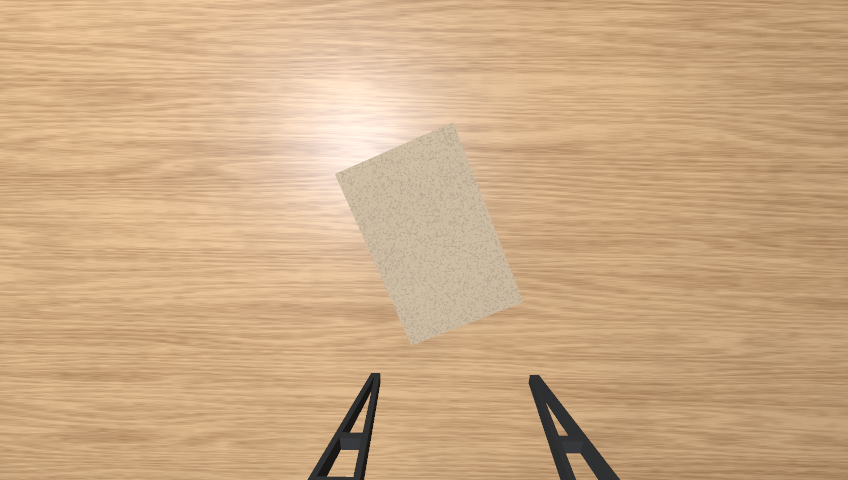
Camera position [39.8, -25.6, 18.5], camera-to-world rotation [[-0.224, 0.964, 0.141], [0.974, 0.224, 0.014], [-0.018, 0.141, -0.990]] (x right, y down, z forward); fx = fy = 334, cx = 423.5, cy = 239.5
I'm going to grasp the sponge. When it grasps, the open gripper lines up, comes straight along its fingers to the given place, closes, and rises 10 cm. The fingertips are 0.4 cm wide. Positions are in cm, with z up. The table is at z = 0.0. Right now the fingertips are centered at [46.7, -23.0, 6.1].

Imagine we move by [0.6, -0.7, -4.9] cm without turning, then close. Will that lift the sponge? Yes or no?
No
